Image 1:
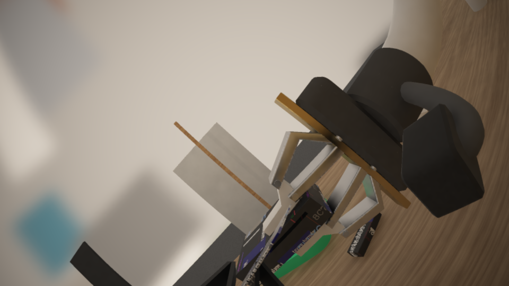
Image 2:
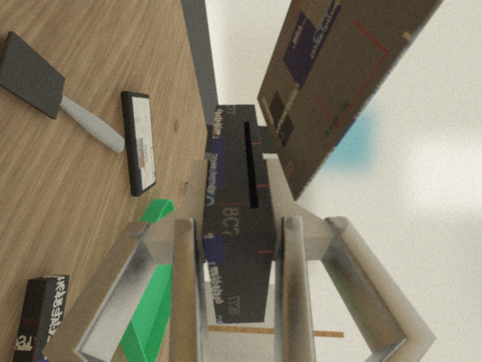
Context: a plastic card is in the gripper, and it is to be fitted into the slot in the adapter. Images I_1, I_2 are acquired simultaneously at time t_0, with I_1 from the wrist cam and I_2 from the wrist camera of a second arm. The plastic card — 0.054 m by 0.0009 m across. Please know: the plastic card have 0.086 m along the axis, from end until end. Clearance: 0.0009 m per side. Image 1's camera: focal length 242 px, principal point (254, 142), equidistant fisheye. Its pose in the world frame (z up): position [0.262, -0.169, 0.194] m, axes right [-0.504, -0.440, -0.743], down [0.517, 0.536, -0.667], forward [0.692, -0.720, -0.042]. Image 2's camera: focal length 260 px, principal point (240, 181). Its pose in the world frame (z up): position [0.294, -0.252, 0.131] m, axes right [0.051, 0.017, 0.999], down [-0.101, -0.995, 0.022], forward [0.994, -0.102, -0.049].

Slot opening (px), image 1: (279, 241)
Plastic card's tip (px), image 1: (270, 238)
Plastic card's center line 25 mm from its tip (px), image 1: (264, 249)
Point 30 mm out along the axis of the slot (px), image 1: (280, 267)
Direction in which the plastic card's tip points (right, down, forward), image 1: [0.19, 0.15, 0.97]
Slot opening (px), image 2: (249, 155)
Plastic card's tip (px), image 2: (273, 141)
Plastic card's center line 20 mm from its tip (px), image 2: (295, 94)
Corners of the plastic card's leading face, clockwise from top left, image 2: (257, 100), (259, 100), (295, 198), (292, 198)
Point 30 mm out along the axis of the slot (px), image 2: (251, 76)
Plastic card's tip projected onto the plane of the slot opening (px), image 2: (271, 156)
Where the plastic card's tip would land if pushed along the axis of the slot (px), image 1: (270, 234)
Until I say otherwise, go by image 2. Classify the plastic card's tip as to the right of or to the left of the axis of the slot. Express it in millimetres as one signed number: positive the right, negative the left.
8.5
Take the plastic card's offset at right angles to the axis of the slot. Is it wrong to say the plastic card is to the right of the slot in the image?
No
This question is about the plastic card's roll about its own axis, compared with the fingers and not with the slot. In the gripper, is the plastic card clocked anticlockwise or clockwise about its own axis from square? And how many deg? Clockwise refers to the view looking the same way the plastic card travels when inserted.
30 deg clockwise
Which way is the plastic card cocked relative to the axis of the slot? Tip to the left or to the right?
Left
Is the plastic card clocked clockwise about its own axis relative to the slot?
No
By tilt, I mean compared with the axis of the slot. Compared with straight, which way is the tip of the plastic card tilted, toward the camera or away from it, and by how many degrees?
Away from the camera, 8°
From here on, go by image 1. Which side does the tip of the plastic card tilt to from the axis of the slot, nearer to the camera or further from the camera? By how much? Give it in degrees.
17 deg further
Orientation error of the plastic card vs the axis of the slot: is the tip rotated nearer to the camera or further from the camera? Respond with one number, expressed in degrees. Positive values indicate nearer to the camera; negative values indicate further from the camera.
-17
